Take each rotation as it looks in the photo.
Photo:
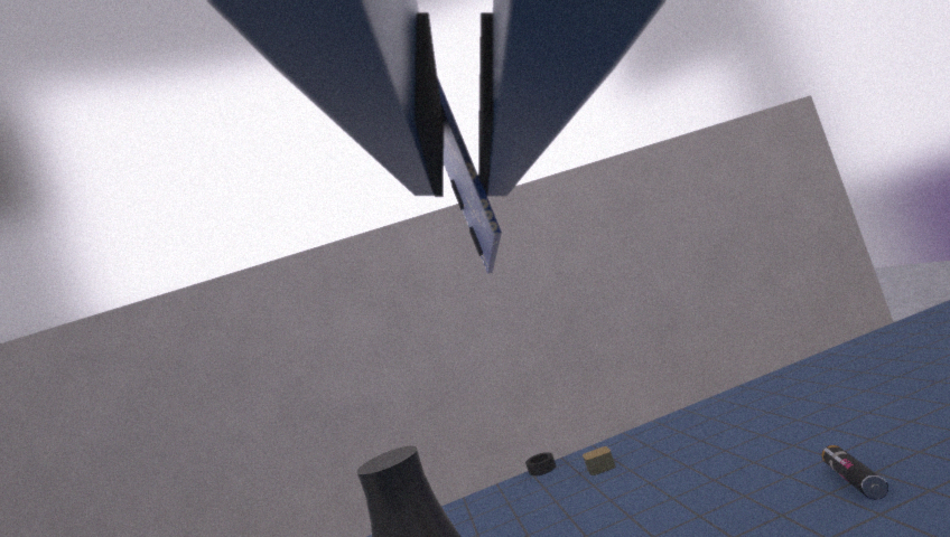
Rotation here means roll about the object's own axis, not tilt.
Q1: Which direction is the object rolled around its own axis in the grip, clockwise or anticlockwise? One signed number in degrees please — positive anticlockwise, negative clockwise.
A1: 22
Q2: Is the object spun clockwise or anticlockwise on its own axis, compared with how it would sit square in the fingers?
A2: anticlockwise
